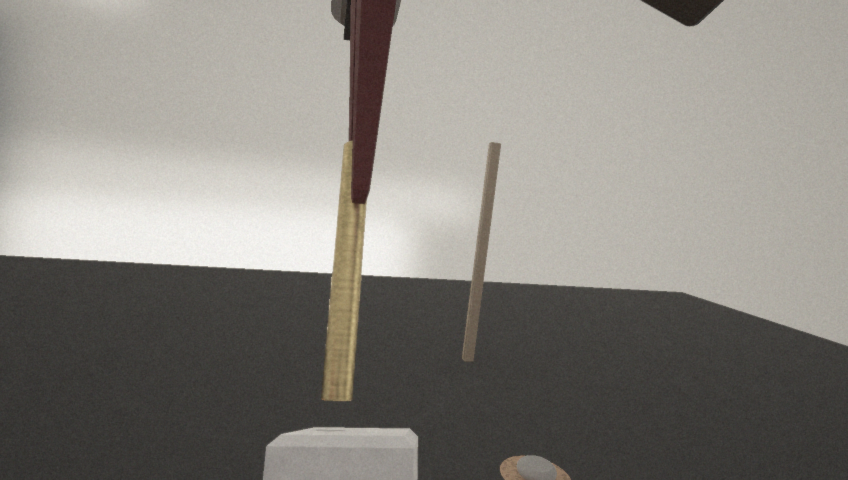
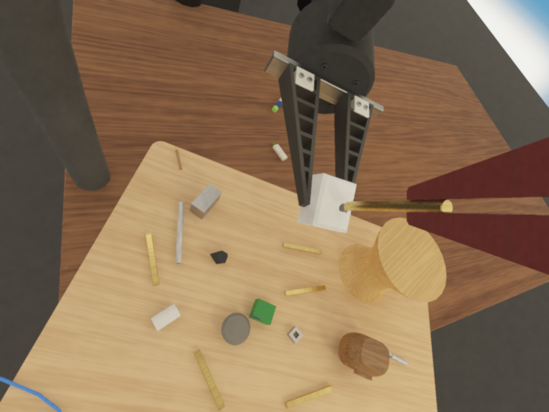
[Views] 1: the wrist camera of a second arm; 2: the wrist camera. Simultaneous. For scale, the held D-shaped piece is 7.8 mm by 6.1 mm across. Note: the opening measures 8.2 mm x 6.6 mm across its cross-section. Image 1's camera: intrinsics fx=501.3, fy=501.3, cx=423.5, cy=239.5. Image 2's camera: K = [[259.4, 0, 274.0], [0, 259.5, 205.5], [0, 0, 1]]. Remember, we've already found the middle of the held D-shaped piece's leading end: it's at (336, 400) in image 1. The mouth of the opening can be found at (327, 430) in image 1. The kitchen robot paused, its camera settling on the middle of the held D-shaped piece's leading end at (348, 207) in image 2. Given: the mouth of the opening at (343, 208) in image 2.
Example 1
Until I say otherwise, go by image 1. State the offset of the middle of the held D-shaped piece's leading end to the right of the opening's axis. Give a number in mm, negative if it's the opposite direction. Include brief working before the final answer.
Tip at (336, 400), opening at (327, 430)
Gap along the axis ≈ 7.0 mm
Pushed straight in, it lands at (334, 430)
Its miss has a component of 7.1 px right
Scale that way ≈ 4.16 px/mm
Offset = 7.1 / 4.16 = 1.7 mm
So: +1.7
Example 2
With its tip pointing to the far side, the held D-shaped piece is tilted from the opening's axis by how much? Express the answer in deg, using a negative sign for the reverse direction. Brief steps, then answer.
Tip at (336, 400)
30 mm back along its center line: (346, 281)
If it were straight, that would be at (344, 282)
The difference has a component of 0.8 px to the near side
At about 0.86 px/mm, that's 0.8 / 0.86 = 0.9 mm
Its tail end leans asin(0.9 / 30) = 2° that way, so its tip points to the far side
So: +2
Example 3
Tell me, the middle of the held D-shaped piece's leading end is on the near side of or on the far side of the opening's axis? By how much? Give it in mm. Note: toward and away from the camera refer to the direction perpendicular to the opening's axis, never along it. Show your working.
Image 1: tip at (336, 400), opening at (327, 430)
Image 2: tip at (348, 207), opening at (343, 208)
Let g be the gap along the axis, d the offset away from image 1's camera, and s the offset to the right in image 1
s ≈ 1.7 mm
In image 1 it looks 6.9 mm out along the axis: 1.0 g + 0.05 d = 6.9
In image 2 it looks -1.3 mm across the axis (down is positive): 1.0 d + 0.01 s = -1.3
Solving: g = 7.0 mm, d = -1.3 mm
So: near side, 1.3 mm
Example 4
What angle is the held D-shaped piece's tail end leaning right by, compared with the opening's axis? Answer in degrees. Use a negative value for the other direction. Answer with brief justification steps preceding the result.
Tip at (336, 400)
30 mm back along its center line: (346, 281)
If it were straight, that would be at (344, 282)
The difference has a component of 2.0 px right
At about 3.81 px/mm, that's 2.0 / 3.81 = 0.5 mm
Its tail end leans asin(0.5 / 30) = 1° that way, so its tip points left
So: +1
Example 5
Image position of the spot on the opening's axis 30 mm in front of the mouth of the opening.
(335, 308)
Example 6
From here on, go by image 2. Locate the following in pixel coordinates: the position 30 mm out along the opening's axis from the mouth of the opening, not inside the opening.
(374, 210)
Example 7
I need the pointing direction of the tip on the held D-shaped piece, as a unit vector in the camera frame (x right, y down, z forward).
[-0.38, 0.00, 0.93]
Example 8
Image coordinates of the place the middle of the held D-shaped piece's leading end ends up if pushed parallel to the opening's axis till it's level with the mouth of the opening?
(342, 206)
